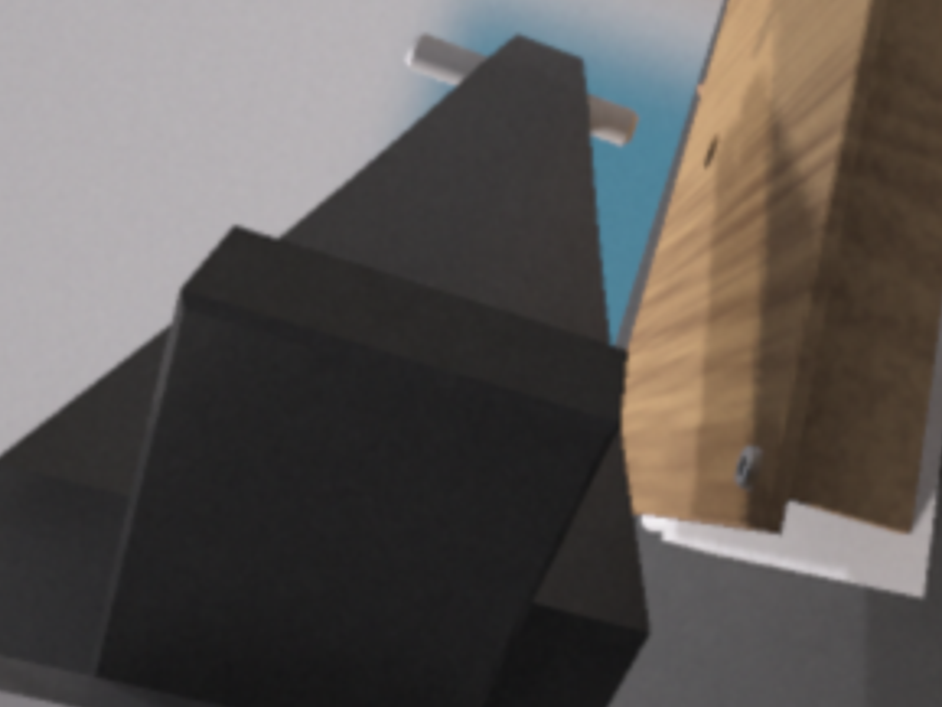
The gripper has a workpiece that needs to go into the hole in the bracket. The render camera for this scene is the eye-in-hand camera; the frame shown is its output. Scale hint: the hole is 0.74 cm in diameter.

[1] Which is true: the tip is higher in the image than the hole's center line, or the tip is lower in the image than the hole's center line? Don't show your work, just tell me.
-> Lower
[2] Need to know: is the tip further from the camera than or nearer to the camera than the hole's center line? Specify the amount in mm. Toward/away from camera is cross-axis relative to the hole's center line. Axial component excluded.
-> Can't tell exactly from this view: probably between 9.0 mm nearer and 5.0 mm further. A closer look or another angle would help.
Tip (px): (633, 129)
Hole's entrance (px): (711, 150)
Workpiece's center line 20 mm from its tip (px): (529, 91)
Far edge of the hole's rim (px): (708, 149)
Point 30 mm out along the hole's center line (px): (561, 95)
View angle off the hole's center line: 79°
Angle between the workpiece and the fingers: 90°
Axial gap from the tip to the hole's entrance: 15.6 mm
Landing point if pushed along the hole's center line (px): (711, 158)
